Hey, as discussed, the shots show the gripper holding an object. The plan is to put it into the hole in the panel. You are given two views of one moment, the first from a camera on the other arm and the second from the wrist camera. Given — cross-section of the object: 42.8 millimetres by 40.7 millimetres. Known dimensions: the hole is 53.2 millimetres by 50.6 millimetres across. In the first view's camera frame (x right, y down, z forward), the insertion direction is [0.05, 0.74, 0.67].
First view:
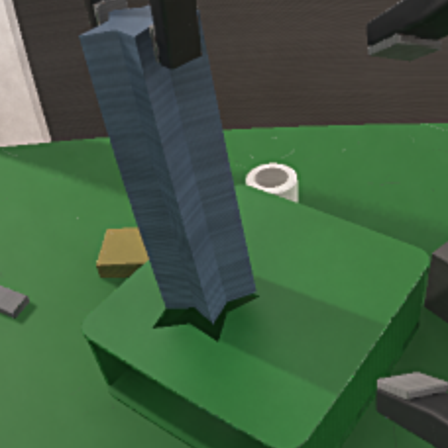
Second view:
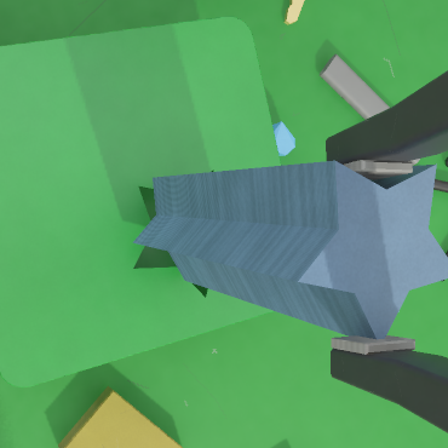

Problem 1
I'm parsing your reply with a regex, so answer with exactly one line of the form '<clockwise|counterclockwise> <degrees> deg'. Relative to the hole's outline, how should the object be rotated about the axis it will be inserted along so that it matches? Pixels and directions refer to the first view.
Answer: counterclockwise 13 deg

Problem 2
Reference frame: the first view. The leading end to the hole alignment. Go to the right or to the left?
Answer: Left

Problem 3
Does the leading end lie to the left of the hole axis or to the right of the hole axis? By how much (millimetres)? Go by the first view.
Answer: Right, 5 mm

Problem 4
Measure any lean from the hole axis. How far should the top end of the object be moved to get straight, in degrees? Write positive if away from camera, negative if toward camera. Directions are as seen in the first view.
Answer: -4°

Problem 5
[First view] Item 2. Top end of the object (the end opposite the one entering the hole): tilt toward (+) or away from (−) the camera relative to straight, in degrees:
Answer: -4°

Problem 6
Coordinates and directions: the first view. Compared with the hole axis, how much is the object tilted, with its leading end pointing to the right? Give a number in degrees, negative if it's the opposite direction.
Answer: 3

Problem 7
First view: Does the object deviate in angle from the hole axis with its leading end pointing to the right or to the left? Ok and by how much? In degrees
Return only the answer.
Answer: Right, 3°
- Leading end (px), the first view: (210, 290)
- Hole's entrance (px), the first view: (201, 299)
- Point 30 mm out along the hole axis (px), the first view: (192, 254)
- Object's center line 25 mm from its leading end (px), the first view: (198, 249)
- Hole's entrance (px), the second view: (189, 232)
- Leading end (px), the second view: (184, 224)
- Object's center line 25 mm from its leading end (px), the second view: (207, 227)
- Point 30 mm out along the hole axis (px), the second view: (215, 228)
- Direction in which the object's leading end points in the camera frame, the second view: [-0.39, -0.13, 0.91]
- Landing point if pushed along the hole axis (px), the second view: (180, 225)
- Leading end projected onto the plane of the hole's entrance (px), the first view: (211, 298)
